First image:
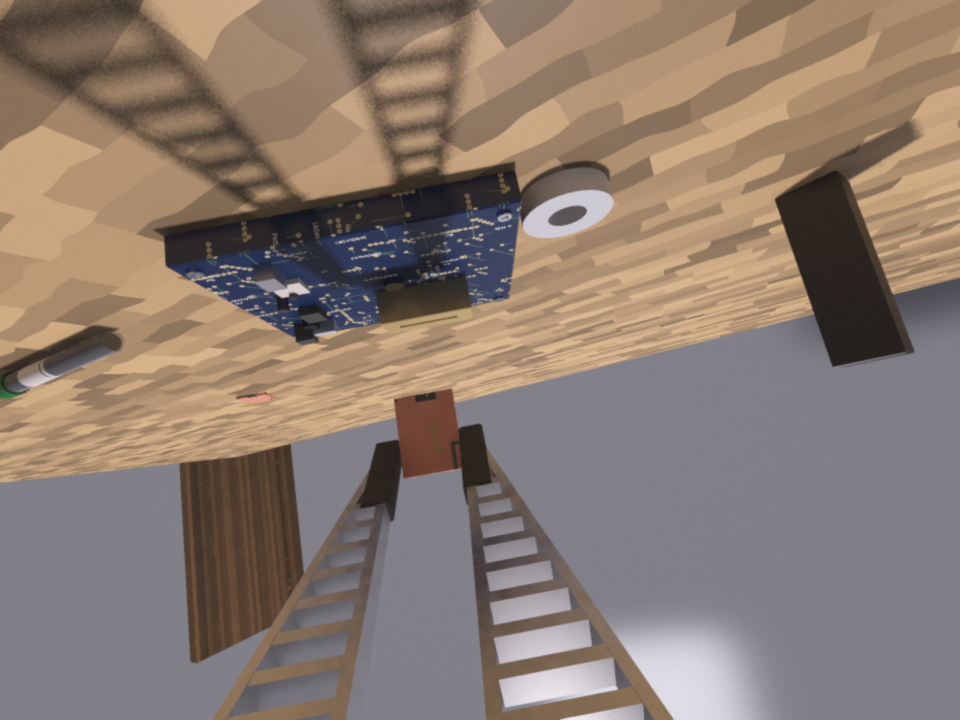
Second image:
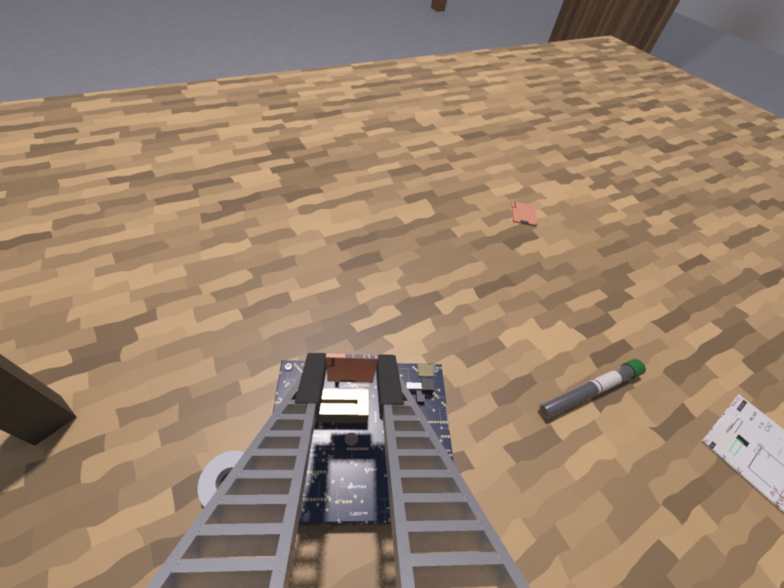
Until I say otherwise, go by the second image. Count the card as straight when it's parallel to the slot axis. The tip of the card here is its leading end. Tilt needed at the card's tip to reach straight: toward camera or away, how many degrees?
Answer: Toward, 5°

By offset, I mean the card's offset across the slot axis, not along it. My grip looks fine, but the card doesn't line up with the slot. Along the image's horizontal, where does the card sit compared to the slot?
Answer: To the right of it.

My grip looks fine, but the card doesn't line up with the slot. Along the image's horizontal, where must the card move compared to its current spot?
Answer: To the left of it.
